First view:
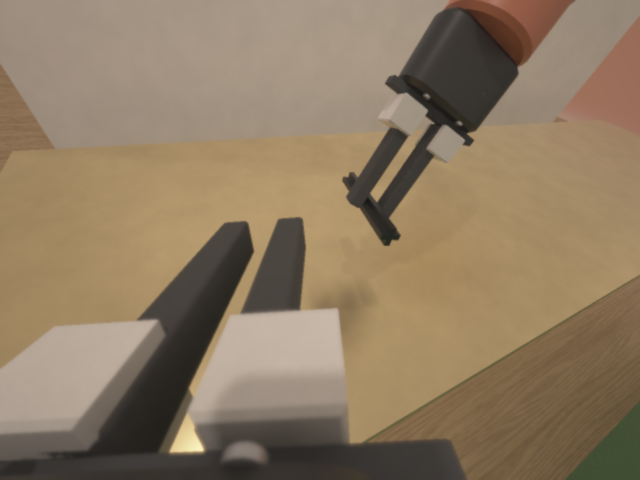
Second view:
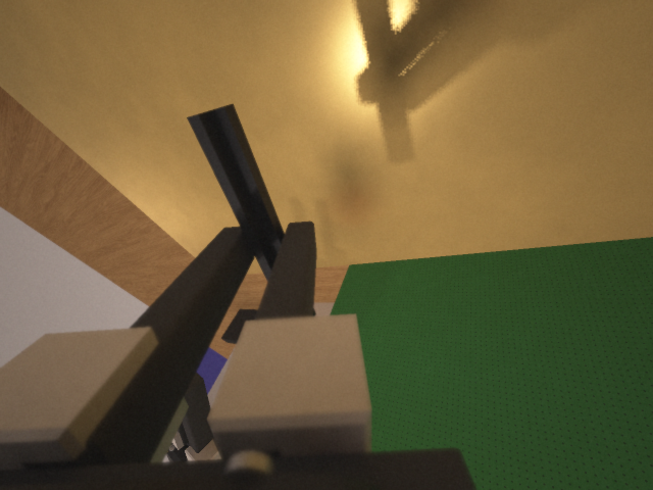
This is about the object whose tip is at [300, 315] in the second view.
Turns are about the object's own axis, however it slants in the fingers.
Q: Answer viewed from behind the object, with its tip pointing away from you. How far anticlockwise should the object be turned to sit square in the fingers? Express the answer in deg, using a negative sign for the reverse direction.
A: 21

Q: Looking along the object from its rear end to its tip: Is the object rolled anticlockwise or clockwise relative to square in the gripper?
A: clockwise

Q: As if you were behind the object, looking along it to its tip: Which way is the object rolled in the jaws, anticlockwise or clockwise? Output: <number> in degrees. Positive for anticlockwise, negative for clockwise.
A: -21

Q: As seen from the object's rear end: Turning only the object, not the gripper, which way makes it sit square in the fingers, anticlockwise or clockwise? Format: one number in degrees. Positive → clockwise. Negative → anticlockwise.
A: -21
